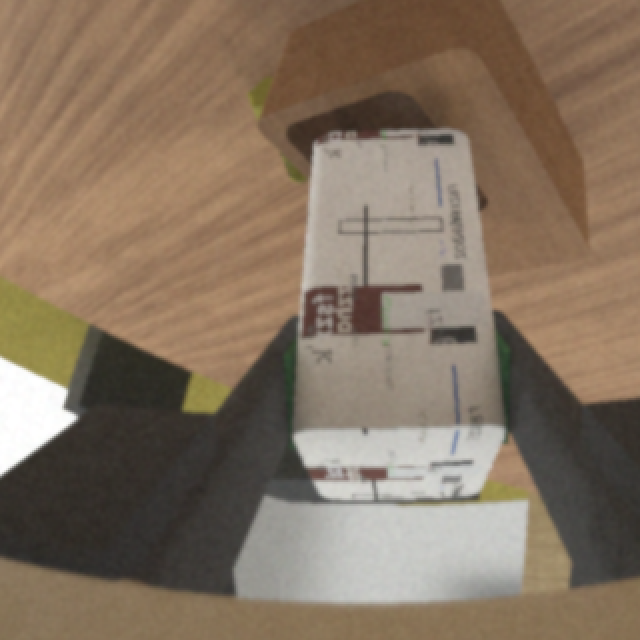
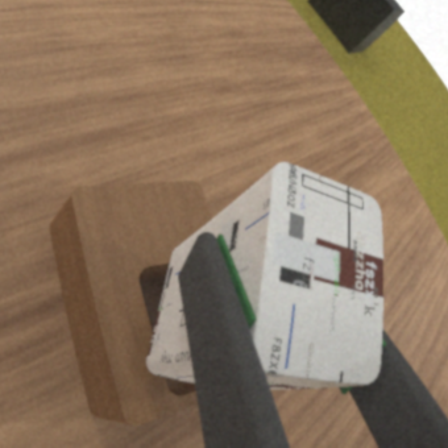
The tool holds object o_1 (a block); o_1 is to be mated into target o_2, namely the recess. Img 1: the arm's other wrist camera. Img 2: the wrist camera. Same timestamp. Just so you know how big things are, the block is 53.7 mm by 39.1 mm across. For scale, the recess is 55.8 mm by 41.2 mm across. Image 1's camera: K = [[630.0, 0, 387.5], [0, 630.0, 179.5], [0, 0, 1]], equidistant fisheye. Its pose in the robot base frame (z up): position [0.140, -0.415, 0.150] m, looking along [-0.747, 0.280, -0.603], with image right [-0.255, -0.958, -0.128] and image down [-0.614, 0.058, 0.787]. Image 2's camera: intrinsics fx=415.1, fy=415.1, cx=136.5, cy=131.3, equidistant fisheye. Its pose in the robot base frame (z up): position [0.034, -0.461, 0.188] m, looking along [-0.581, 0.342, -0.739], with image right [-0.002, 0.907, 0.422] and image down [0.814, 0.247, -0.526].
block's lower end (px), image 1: (393, 201)
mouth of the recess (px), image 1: (390, 170)
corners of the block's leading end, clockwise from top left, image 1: (312, 132), (470, 127), (457, 255), (331, 258)
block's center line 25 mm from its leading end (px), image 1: (395, 276)
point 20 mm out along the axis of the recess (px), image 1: (381, 228)
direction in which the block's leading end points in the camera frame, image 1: [-0.01, -0.74, 0.68]
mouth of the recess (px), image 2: (195, 323)
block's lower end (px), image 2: (205, 317)
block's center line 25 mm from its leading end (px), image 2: (235, 307)
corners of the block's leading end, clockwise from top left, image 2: (174, 243), (256, 268), (236, 390), (143, 371)
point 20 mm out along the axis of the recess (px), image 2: (223, 314)
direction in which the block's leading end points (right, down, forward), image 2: [-0.27, 0.52, 0.81]
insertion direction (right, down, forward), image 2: [-0.42, 0.53, 0.74]
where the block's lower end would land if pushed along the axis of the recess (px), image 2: (191, 322)
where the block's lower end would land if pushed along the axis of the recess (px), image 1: (397, 170)

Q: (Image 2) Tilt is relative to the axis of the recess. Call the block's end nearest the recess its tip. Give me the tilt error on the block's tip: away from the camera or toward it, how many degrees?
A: Away from the camera, 10°

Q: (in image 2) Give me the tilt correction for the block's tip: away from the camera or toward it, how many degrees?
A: Toward the camera, 10°

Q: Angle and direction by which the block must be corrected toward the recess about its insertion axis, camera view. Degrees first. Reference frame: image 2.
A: 29° counterclockwise

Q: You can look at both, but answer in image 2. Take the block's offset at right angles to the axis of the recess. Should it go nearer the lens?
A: No

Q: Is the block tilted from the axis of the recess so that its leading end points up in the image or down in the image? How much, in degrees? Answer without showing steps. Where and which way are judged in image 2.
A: 0 deg

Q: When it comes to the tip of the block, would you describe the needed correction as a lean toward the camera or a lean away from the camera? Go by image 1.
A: Toward

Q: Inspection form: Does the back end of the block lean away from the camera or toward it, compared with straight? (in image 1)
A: The back end leans 6° toward the camera.
